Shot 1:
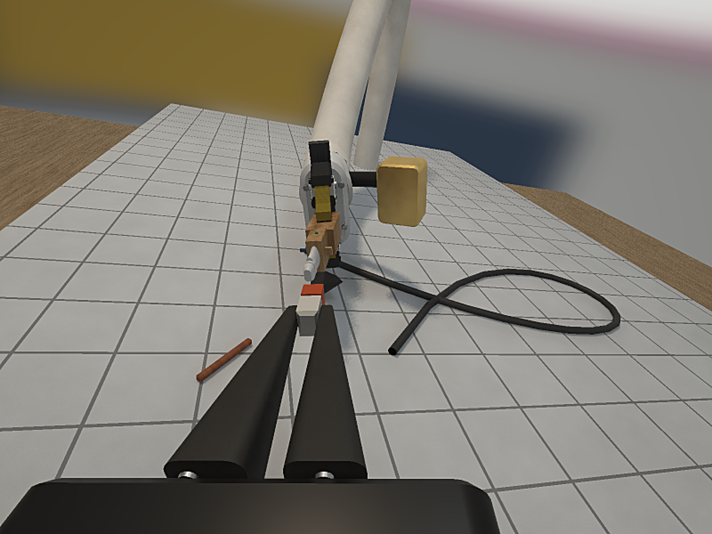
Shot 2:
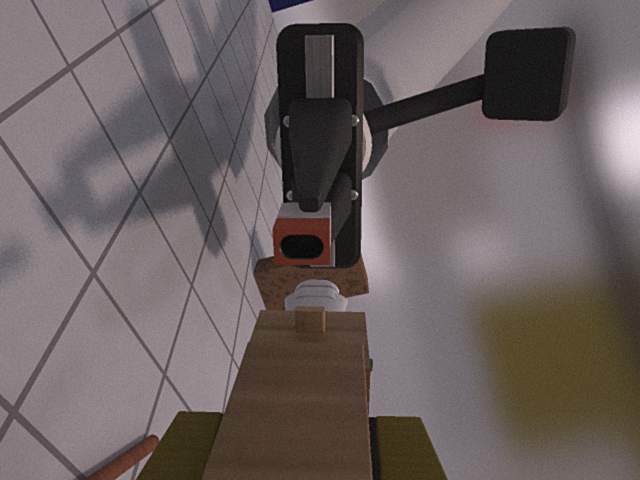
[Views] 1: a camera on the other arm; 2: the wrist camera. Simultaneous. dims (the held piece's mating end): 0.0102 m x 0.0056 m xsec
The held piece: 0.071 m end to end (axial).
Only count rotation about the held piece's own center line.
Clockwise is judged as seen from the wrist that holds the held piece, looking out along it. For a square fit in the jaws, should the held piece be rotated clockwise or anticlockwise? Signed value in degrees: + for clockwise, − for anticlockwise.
0
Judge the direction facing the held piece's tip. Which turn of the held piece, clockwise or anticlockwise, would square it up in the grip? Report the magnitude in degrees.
0 degrees
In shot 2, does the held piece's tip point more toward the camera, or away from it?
away
